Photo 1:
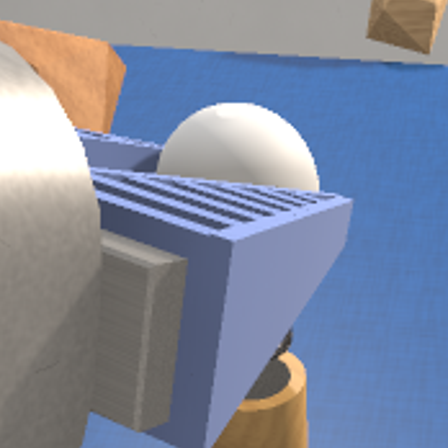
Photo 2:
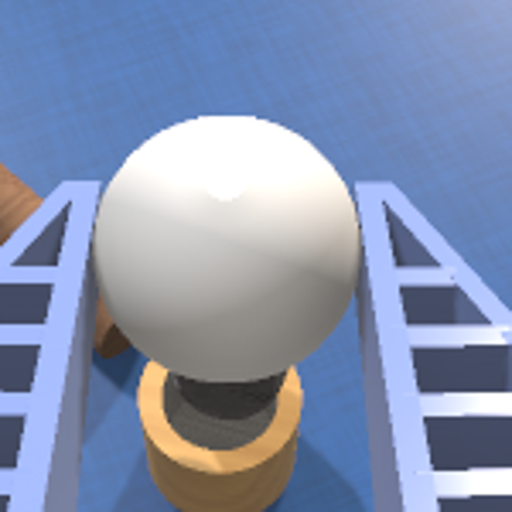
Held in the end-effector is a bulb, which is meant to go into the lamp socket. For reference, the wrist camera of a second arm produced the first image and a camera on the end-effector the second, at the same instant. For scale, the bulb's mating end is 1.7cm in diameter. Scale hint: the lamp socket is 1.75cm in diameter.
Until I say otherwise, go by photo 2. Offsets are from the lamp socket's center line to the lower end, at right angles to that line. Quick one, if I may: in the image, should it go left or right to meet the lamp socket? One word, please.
left

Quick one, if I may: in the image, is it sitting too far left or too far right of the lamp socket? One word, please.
right

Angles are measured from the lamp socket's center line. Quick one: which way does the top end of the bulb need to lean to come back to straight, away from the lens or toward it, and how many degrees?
Away from the lens, 3°

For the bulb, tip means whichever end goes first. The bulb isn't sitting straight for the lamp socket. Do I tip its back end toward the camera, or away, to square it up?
Away

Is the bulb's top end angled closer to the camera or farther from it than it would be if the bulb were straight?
It's angled closer to the camera.
